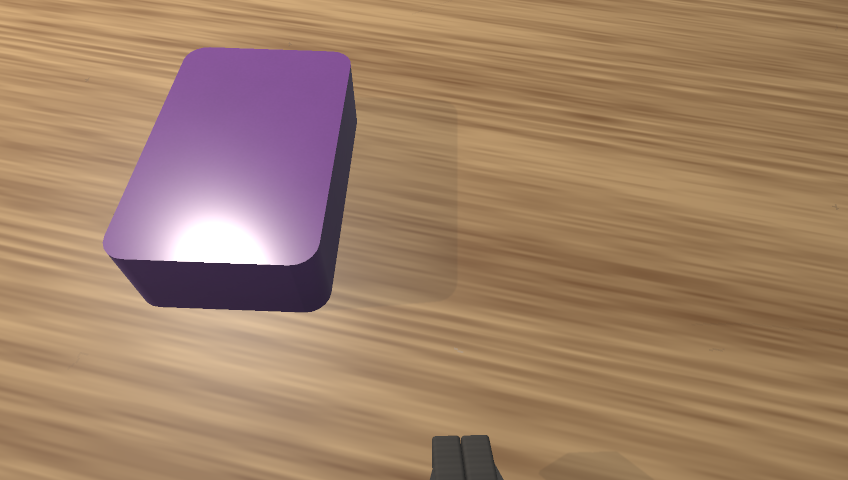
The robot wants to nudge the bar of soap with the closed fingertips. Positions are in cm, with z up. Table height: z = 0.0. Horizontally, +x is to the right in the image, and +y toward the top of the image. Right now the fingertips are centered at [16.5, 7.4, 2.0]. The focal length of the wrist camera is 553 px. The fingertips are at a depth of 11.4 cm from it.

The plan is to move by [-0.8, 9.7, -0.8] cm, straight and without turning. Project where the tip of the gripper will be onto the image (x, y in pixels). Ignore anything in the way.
[422, 140]

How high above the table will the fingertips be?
1.1 cm

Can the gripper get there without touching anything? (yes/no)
yes

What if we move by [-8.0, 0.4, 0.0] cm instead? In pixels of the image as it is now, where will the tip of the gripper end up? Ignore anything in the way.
[74, 429]
